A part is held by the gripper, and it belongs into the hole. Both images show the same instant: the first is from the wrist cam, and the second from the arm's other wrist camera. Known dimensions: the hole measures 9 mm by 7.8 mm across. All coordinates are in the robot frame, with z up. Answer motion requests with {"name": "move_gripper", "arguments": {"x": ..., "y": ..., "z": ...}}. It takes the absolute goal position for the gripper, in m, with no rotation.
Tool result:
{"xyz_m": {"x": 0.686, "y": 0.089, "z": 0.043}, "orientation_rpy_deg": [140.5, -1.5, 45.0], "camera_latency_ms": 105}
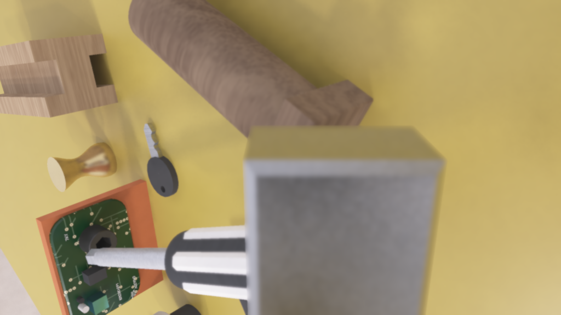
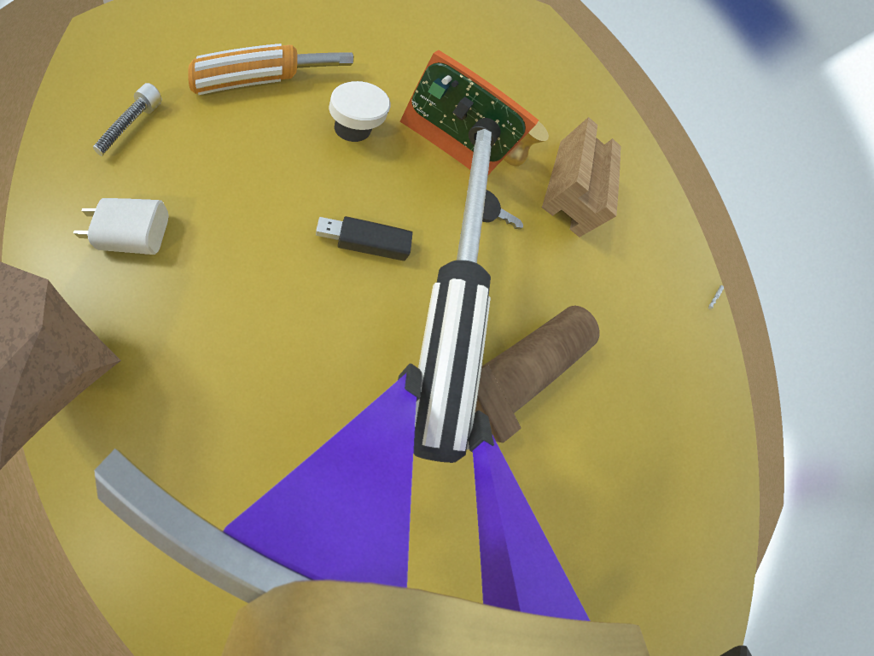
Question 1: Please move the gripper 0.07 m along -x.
{"name": "move_gripper", "arguments": {"x": 0.616, "y": 0.089, "z": 0.043}}
